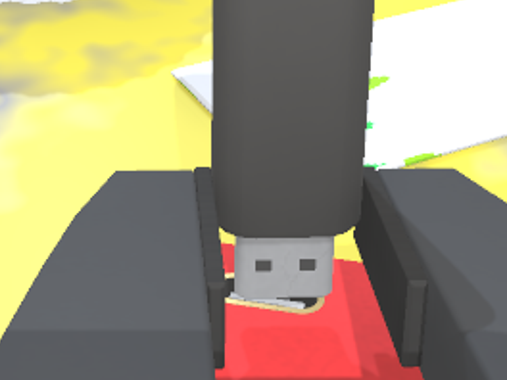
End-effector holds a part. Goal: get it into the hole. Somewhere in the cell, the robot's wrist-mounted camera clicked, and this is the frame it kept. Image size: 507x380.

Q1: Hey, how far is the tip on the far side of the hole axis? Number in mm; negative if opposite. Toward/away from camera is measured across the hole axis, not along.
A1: -3

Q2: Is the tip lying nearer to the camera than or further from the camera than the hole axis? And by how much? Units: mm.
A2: 3 mm nearer

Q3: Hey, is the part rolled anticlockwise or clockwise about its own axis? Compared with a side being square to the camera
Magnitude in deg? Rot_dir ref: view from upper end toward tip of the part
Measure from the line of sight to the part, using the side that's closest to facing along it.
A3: 6° anticlockwise

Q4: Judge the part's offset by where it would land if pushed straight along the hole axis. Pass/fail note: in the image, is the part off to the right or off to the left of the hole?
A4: Off to the right

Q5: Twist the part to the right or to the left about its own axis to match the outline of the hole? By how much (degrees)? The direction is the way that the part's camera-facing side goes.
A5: 14° left

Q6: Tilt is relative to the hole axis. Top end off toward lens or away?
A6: away

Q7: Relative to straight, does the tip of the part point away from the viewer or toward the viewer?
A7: toward

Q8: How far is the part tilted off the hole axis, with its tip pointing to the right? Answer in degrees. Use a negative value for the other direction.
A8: +1

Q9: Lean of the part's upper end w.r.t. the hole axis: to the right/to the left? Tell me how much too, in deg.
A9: 1° left

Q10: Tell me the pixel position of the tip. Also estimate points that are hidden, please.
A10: [282, 292]

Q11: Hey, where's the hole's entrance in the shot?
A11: [267, 293]

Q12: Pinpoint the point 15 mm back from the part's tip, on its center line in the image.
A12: [288, 129]

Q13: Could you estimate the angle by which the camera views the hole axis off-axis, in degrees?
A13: 51

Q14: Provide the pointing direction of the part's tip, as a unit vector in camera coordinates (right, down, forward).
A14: [0.01, 0.89, 0.46]

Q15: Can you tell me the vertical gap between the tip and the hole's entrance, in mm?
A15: 2

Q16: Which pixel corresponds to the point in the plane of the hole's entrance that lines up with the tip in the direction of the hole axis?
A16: [281, 314]

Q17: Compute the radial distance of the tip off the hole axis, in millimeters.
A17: 3
